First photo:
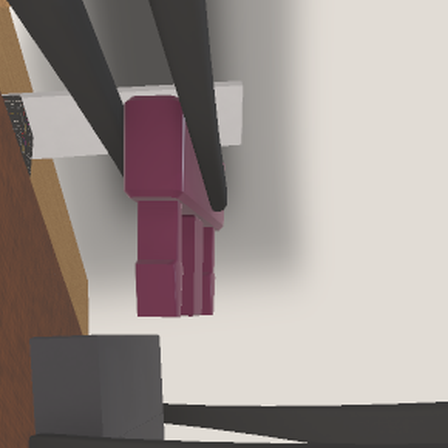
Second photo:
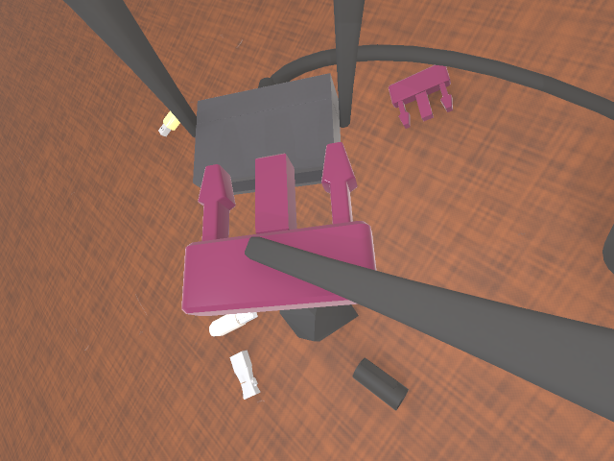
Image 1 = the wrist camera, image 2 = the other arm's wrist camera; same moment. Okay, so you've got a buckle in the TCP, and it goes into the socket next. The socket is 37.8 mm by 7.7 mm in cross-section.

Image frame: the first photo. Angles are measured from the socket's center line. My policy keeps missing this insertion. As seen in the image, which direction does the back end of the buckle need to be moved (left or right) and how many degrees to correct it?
Left, 3 degrees

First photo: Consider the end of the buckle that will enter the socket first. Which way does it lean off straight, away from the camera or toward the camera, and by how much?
Away from the camera, 4°

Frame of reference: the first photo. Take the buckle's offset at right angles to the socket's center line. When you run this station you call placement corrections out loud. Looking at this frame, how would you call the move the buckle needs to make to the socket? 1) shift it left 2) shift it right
1

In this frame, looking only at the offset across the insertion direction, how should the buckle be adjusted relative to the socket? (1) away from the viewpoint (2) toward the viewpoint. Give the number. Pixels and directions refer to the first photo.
1

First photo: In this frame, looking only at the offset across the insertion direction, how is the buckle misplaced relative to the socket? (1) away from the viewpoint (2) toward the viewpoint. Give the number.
2
